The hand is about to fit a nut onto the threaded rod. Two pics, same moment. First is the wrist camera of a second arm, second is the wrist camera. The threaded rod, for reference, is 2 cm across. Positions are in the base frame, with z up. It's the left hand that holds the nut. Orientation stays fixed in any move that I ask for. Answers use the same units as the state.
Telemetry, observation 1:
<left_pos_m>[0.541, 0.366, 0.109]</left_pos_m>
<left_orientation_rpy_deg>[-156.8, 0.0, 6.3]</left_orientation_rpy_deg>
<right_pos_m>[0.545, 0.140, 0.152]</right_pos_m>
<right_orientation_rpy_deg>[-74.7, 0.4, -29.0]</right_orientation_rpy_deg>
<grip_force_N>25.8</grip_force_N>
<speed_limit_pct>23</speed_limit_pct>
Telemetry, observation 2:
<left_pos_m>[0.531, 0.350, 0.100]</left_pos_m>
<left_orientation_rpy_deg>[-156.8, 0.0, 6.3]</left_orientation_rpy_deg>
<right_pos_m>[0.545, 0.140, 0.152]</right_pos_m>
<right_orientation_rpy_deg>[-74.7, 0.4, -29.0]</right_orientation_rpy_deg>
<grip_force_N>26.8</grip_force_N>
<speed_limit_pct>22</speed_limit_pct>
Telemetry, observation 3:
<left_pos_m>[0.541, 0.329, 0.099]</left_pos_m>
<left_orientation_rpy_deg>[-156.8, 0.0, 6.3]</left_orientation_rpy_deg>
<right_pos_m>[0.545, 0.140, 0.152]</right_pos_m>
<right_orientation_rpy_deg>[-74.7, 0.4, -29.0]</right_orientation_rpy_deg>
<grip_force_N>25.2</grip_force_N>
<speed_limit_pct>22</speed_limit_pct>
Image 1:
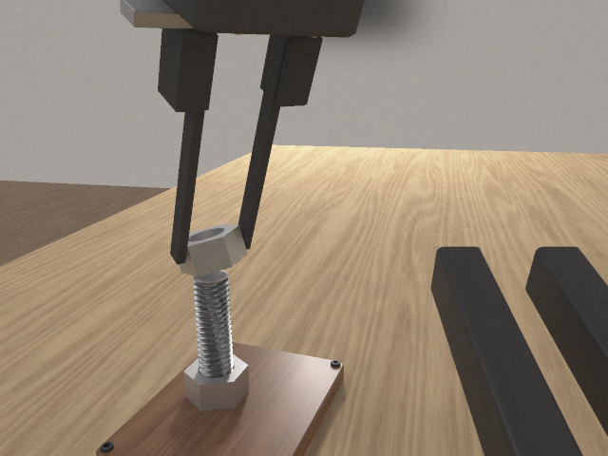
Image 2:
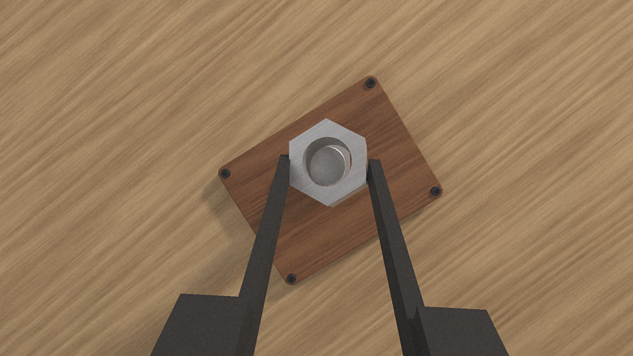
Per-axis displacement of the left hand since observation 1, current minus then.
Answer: [0.000, -0.037, -0.010]

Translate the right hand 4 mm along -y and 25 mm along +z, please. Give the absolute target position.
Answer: [0.545, 0.136, 0.177]
